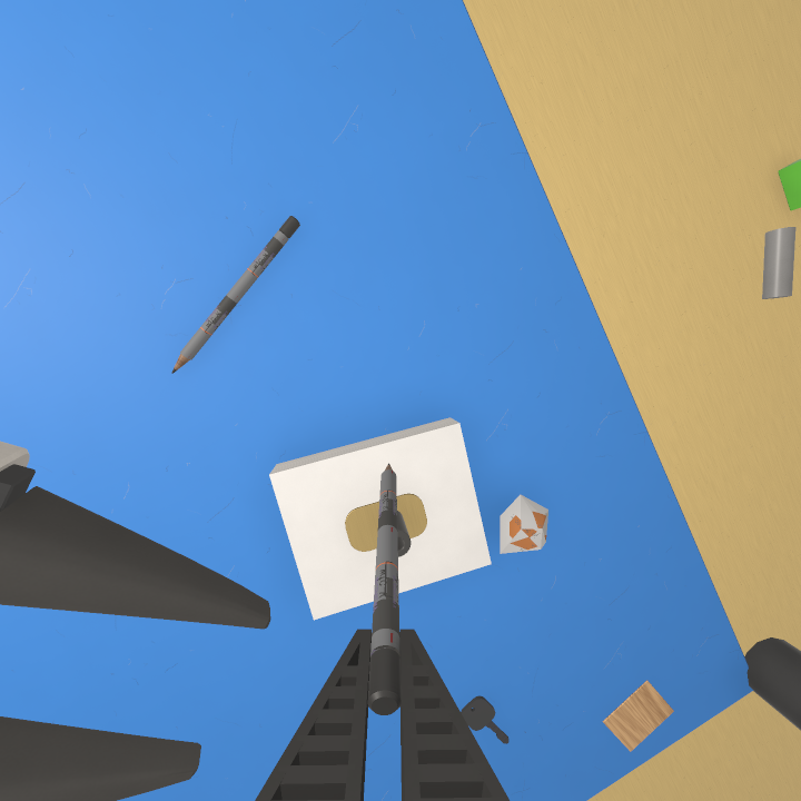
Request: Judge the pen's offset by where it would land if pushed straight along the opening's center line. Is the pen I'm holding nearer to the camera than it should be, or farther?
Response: It's nearer than it should be.
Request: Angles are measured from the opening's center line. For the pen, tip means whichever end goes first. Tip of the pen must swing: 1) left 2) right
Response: 1
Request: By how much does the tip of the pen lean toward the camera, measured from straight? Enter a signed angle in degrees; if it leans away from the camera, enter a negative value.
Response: 9°
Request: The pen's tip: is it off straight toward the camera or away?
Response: Toward, by 9°.
